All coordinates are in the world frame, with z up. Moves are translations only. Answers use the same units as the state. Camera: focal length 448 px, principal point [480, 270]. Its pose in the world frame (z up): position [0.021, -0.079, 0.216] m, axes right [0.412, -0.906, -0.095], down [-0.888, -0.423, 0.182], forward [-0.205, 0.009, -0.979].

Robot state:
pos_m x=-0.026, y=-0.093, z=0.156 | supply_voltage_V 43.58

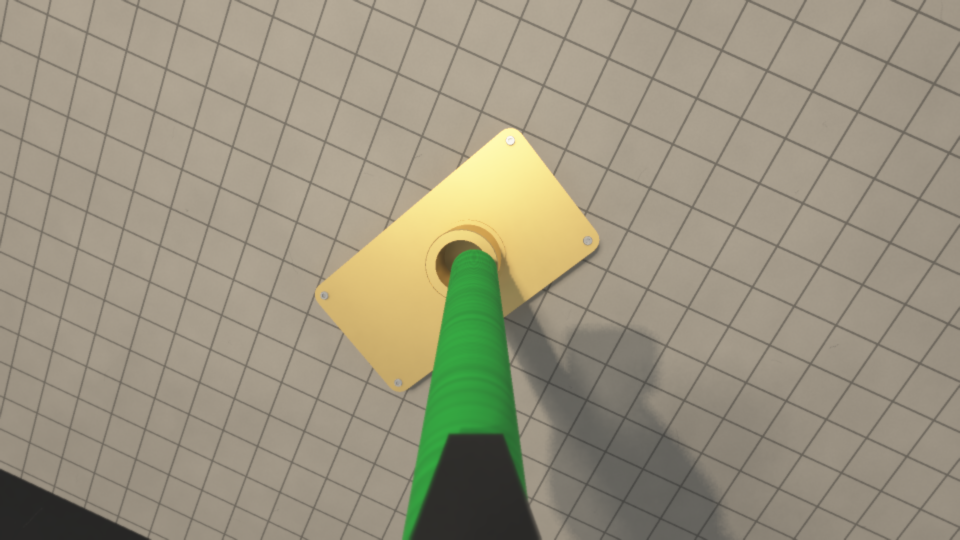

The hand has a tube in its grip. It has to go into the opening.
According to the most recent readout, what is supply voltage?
43.58 V
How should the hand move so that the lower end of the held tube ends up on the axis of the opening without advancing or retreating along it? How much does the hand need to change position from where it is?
x=-0.002, y=0.006, z=0.000
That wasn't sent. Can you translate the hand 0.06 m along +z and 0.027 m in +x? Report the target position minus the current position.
x=0.027, y=0.000, z=0.060
